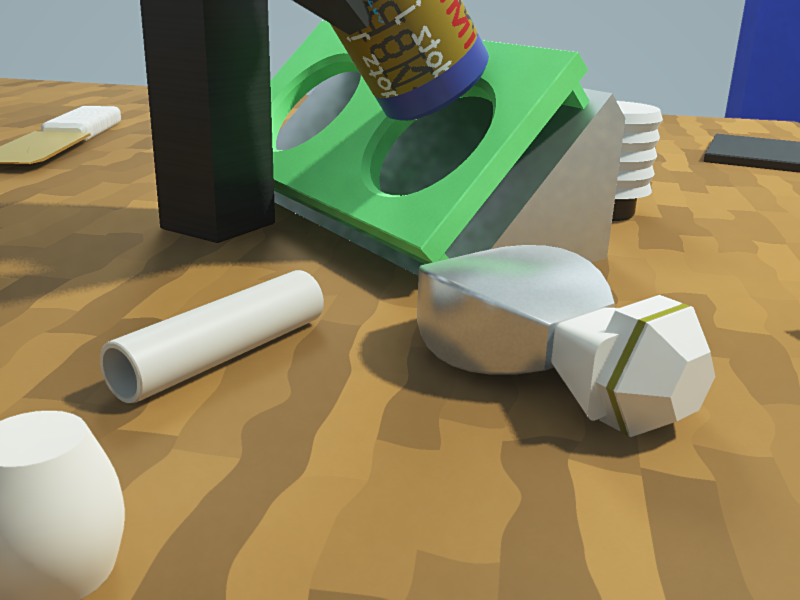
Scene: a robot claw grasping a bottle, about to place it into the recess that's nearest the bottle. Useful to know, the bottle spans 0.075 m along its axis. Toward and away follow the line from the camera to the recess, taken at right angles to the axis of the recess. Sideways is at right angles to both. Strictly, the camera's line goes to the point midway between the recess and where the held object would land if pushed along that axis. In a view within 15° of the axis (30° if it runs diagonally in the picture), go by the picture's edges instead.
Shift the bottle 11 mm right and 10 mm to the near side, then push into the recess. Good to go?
No. That move goes the wrong way. Tilt the bottle's tail end 7° left and 10° to the near side, pivoting on its leading end. Move the bottle 11 mm left and 10 mm to the near side. Then guide it straight in.
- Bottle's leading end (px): (438, 88)
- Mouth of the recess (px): (425, 134)
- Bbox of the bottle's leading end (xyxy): [393, 58, 485, 120]
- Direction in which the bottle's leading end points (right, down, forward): [0.49, 0.70, 0.52]
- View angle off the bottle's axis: 70°
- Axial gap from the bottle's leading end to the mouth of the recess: 3 mm
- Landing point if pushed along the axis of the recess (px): (444, 96)
